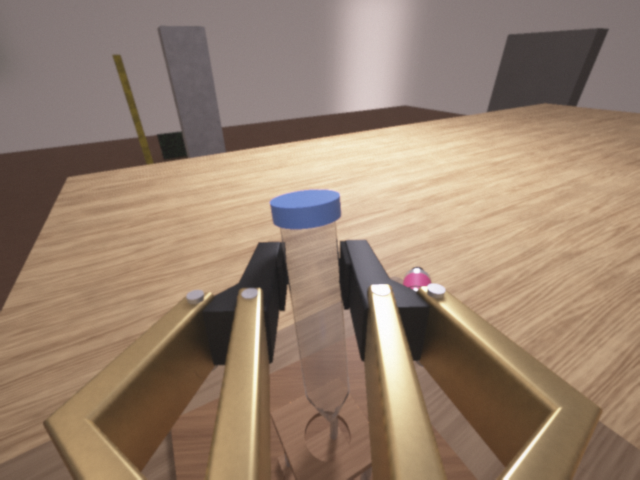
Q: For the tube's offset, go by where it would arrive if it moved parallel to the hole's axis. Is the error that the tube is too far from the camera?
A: Yes

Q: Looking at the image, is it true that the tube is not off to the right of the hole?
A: No

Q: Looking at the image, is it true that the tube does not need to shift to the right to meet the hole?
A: Yes

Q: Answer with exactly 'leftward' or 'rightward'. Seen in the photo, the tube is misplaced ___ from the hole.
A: rightward

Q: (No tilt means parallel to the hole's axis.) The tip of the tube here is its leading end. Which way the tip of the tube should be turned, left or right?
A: It should be turned to the left.

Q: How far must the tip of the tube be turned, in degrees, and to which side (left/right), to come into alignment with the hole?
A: 6 degrees, left

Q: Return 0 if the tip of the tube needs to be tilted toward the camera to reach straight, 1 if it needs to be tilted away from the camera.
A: 1
